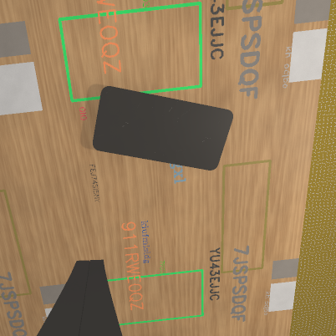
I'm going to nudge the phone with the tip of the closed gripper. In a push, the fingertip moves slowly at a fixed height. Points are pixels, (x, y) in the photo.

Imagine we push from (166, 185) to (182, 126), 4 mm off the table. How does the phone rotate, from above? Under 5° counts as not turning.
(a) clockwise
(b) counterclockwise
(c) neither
b
